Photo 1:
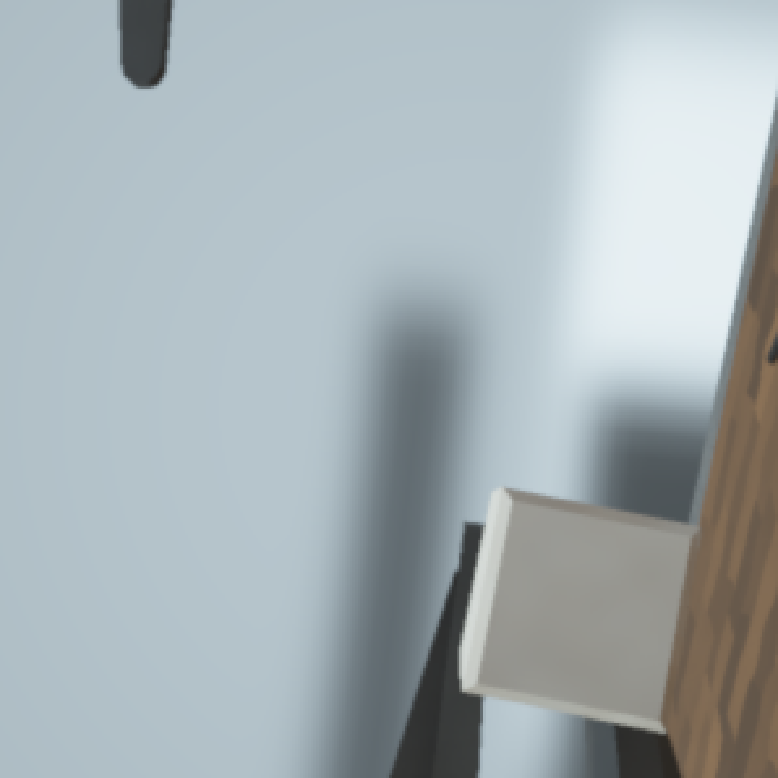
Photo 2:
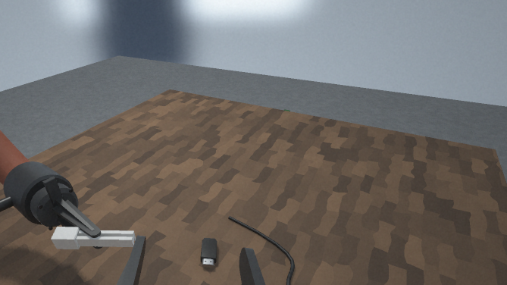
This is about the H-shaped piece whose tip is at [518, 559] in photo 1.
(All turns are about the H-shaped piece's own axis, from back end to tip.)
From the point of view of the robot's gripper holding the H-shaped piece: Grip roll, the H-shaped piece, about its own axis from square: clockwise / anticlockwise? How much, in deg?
clockwise, 5 degrees
